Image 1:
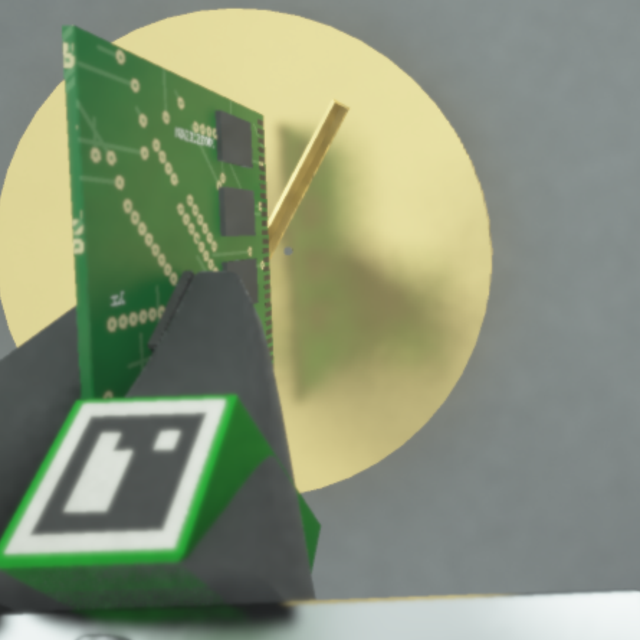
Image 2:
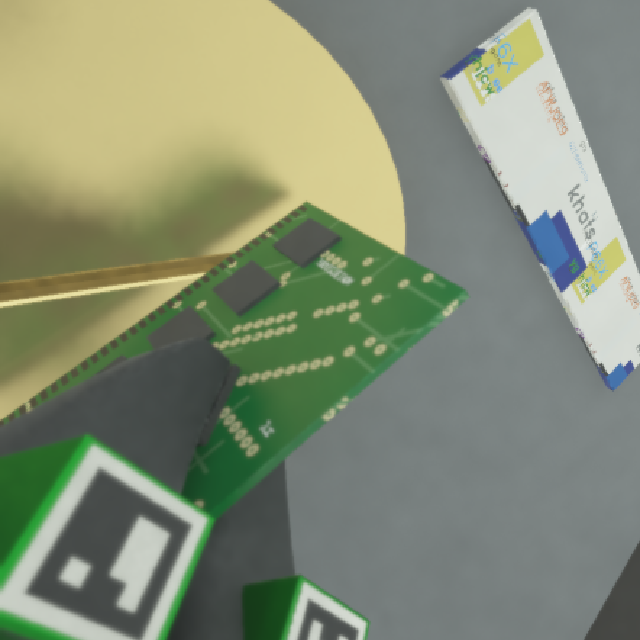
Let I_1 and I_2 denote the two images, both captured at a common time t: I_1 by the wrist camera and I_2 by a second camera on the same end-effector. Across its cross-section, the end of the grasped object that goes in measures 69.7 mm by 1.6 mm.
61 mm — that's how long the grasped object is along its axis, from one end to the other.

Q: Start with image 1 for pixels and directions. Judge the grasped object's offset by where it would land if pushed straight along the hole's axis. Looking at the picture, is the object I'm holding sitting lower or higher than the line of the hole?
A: lower

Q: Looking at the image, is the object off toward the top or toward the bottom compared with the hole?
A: It's off toward the bottom of the image.

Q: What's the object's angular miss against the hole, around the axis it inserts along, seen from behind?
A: 30 degrees counterclockwise

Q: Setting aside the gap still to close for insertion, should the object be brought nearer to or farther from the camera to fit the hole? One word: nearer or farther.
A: farther

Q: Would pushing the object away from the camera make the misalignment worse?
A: No
